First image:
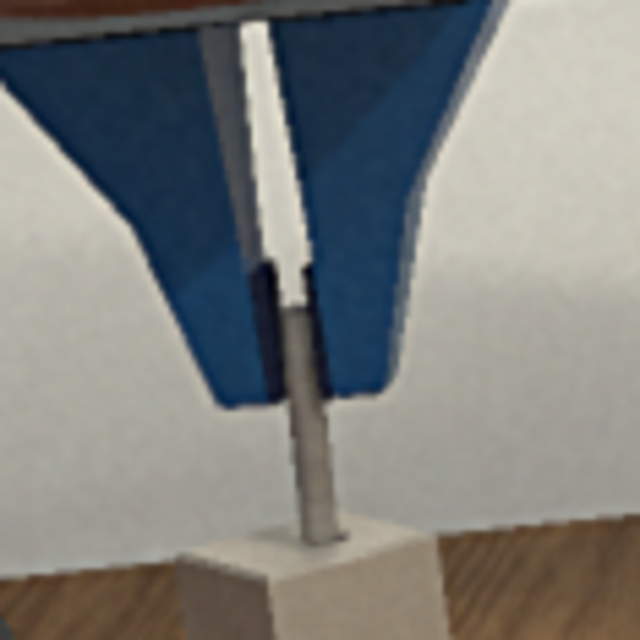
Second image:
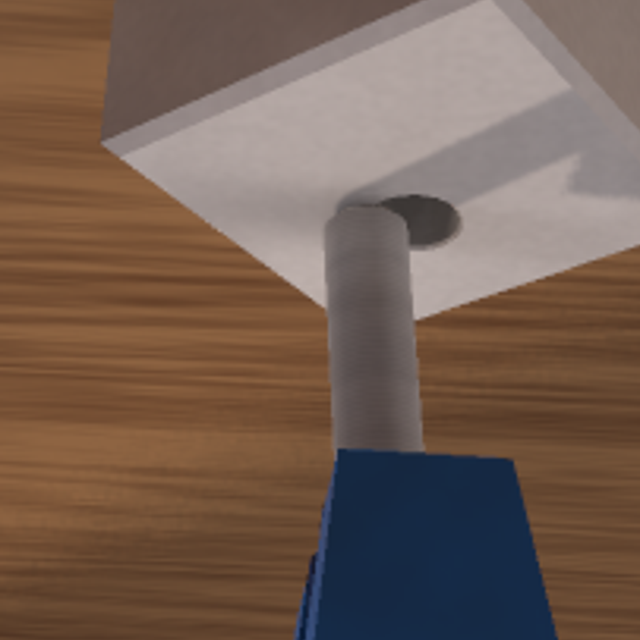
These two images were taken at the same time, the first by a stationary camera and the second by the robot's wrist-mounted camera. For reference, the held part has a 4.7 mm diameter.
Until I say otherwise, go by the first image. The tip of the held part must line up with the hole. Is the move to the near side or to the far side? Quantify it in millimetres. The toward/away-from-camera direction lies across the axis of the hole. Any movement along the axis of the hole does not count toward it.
3 mm to the far side

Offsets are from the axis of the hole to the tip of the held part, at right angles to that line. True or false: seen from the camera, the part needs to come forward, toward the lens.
False

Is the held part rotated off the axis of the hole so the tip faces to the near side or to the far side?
near side

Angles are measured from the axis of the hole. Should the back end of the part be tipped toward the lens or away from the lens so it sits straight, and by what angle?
Toward the lens, 3°

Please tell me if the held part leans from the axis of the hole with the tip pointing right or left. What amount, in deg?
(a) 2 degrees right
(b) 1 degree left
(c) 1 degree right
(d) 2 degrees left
d

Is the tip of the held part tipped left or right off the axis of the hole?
left

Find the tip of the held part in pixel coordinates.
[321, 542]

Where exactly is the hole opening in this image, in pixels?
[327, 539]

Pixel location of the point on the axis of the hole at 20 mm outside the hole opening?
[305, 387]

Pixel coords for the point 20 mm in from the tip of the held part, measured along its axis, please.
[304, 387]

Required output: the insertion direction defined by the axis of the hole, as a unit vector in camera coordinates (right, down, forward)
[0.11, 0.97, 0.21]

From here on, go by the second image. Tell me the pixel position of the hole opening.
[413, 224]

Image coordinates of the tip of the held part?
[364, 221]

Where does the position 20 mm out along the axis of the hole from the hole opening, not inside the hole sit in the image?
[415, 551]

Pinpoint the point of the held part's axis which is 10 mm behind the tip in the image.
[374, 380]

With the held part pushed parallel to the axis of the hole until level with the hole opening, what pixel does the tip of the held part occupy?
[364, 217]

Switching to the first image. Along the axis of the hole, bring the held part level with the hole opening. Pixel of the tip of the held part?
[321, 545]

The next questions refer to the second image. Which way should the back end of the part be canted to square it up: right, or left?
It should be canted left.

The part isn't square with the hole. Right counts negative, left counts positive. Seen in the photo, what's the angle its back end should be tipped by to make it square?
3°

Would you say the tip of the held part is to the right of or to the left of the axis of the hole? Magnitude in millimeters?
3 mm left

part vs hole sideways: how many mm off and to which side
3 mm, left
